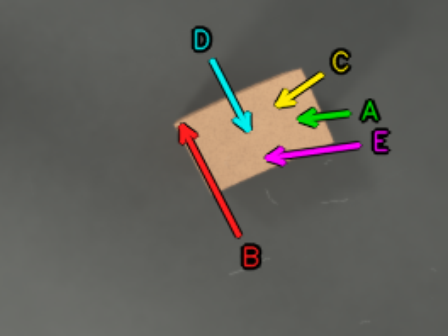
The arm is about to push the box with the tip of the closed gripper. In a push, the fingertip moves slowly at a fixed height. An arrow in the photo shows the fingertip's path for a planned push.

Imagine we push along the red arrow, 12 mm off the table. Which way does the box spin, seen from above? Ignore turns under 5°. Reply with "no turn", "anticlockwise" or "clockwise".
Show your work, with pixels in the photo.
The push goes from (238, 235) to (182, 126).
In the photo, it goes mostly up.
The center of mass is at (249, 127).
The push's line passes left of the center of mass.
Pushing up, left of the center of mass, turns it clockwise.
Answer: clockwise
